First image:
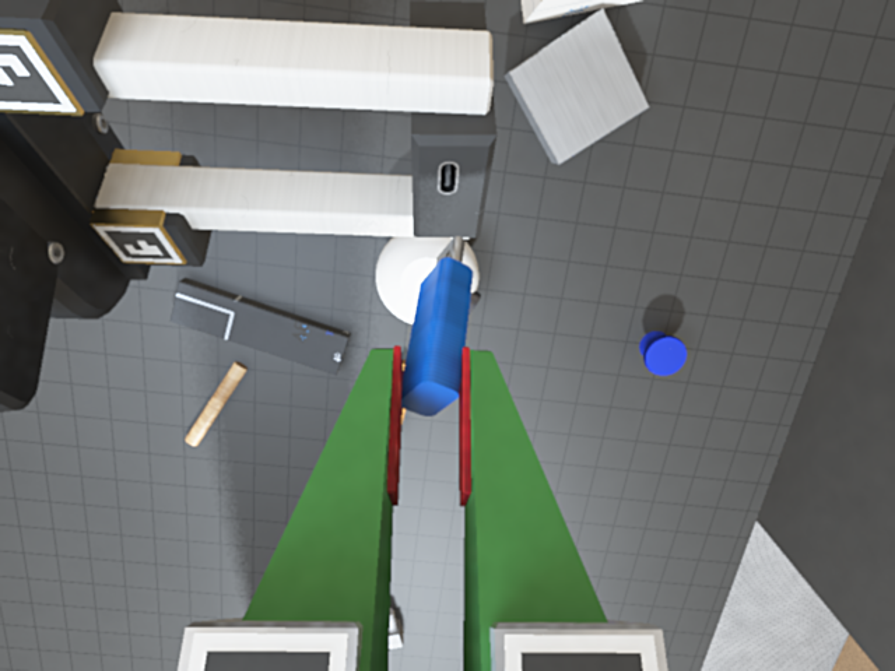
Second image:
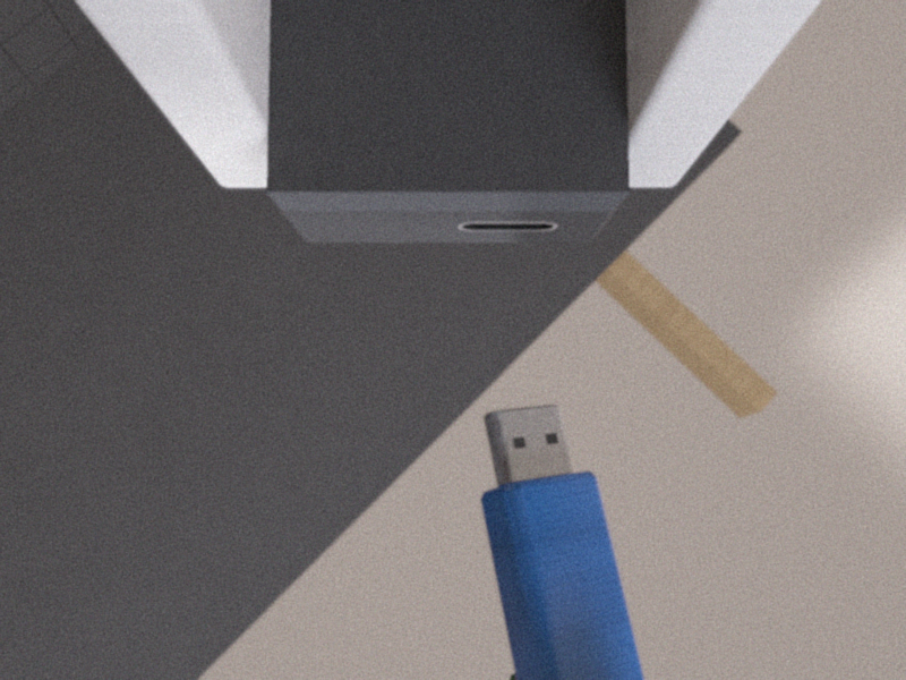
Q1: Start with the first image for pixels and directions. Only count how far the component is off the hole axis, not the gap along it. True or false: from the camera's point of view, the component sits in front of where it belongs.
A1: True
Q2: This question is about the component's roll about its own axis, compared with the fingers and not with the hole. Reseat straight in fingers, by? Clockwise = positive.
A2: -28°
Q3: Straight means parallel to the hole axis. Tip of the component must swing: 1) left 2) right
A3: 1
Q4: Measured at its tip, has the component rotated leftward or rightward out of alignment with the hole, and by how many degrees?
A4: Rightward, 8°
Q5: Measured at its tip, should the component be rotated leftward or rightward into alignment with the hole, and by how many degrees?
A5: Leftward, 8°
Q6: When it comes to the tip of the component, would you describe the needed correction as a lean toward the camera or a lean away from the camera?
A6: Toward
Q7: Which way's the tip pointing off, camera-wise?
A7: Away from the camera.
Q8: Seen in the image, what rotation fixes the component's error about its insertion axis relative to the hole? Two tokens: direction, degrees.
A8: anticlockwise 27
